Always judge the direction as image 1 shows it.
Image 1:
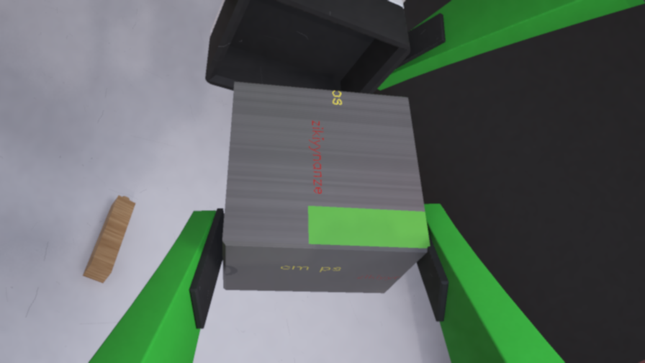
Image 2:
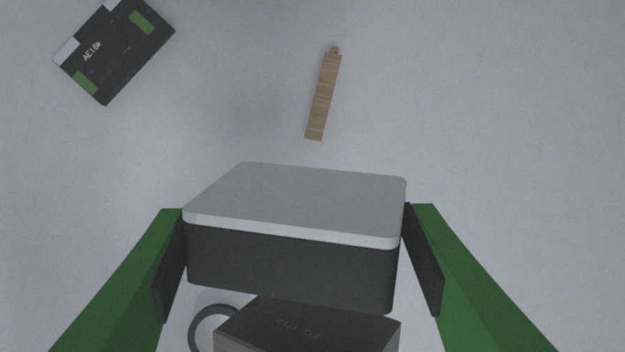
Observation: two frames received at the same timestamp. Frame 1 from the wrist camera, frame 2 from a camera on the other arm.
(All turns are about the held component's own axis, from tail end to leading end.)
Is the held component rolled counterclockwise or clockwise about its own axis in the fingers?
clockwise
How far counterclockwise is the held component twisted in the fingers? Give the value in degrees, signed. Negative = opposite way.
-10
